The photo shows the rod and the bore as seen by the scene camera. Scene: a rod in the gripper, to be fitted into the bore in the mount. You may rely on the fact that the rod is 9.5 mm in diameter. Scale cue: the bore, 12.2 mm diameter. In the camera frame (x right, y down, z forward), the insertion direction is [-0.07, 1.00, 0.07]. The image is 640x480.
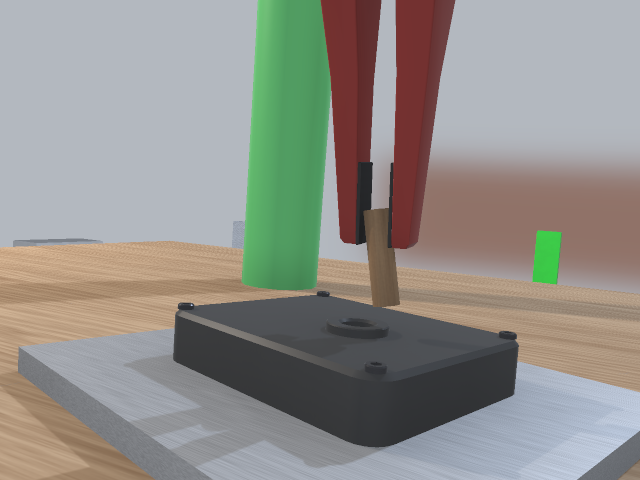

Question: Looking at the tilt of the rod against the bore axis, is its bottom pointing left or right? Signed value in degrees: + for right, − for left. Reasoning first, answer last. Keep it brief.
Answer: Bottom at (386, 305)
30 mm back along its center line: (377, 219)
If it were straight, that would be at (393, 219)
The difference has a component of 15.1 px left
At about 2.89 px/mm, that's 15.1 / 2.89 = 5.2 mm
Its top leans asin(5.2 / 30) = 10° that way, so its bottom points right
=> 10

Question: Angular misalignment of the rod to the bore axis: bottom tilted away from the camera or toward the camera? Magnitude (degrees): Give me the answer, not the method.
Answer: toward, 4 degrees
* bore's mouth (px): (357, 322)
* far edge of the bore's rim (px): (358, 319)
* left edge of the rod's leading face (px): (372, 306)
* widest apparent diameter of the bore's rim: 34 px
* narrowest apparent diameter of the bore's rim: 7 px
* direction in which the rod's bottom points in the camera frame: [0.10, 0.99, -0.03]
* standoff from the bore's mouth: 7.4 mm
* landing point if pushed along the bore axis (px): (384, 326)
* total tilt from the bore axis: 11 degrees
